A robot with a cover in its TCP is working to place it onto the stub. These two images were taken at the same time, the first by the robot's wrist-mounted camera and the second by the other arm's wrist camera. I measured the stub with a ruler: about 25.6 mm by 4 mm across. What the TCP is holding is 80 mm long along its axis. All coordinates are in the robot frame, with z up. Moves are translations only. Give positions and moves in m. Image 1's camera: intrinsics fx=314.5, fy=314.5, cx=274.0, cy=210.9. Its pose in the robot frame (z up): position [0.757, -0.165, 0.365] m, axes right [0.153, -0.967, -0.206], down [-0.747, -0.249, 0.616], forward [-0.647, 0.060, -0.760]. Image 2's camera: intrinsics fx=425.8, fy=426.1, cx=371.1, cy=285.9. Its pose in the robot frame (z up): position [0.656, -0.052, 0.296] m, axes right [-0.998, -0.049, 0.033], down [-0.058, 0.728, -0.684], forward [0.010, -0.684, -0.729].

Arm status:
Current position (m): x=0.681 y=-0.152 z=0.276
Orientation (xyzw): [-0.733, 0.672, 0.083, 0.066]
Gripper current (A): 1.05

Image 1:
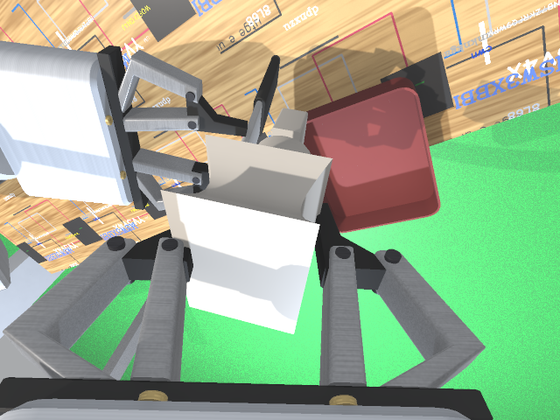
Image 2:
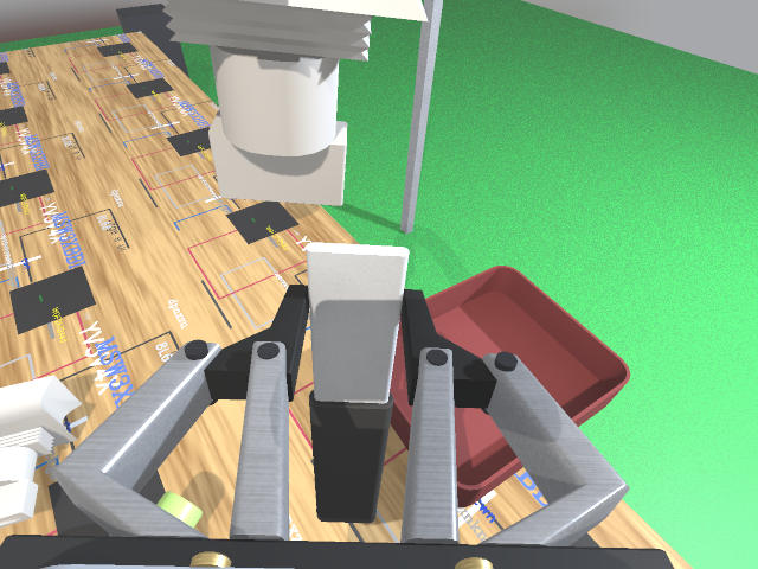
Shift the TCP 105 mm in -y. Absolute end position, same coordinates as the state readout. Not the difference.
x=0.681 y=-0.257 z=0.276

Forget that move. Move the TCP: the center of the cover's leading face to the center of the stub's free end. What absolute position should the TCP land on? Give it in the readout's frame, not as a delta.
x=0.658 y=-0.128 z=0.276
